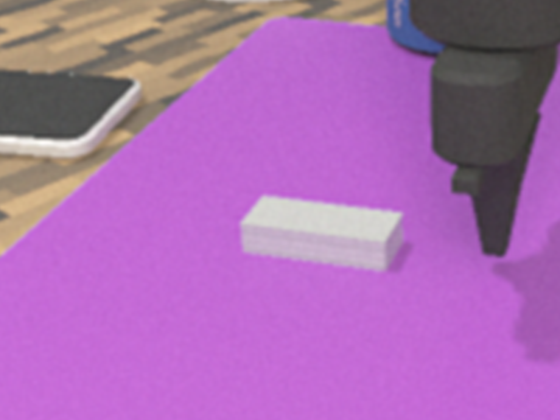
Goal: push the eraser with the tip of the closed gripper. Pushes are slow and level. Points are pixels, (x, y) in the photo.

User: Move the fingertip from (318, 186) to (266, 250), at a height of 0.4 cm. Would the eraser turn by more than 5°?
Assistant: Yes.
